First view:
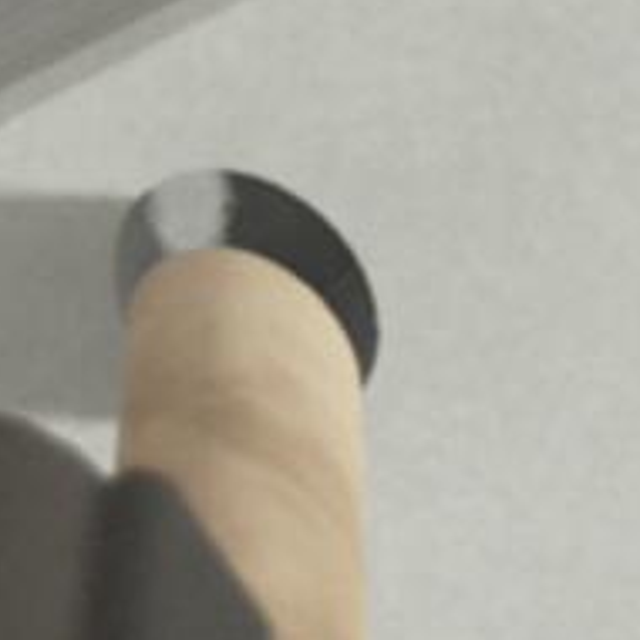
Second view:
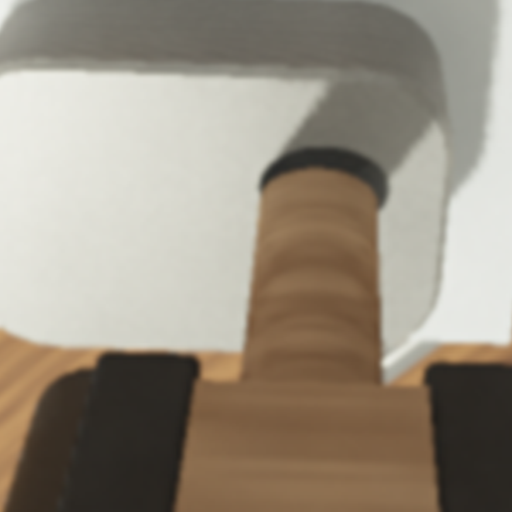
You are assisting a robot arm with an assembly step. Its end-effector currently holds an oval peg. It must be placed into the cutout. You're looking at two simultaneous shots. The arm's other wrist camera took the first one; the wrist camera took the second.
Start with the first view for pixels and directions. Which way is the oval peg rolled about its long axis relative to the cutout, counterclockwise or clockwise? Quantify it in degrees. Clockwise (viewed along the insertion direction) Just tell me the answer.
0.0 degrees
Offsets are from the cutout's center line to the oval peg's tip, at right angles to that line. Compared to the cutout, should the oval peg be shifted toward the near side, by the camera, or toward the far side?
Toward the near side, 0.6 mm.
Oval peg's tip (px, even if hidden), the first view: (244, 354)
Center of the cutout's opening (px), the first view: (247, 302)
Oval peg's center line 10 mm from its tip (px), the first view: (239, 510)
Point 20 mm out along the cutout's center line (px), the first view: (236, 625)
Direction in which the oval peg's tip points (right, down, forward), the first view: [0.00, -0.45, 0.89]
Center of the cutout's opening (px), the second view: (324, 188)
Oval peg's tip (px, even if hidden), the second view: (318, 201)
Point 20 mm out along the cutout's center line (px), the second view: (320, 321)
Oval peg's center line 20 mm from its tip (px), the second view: (313, 339)
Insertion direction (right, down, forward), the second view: [0.00, -0.45, 0.89]
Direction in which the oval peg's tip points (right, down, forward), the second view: [0.00, -0.45, 0.89]
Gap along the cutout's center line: 0.27 cm
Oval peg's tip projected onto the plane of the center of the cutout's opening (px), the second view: (319, 185)
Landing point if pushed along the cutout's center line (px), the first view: (246, 315)
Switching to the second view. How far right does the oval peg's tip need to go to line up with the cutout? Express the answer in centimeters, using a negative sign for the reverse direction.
+0.05
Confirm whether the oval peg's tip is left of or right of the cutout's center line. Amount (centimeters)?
0.05 cm left
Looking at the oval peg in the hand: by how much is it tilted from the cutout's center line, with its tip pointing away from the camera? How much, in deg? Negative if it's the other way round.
0.0
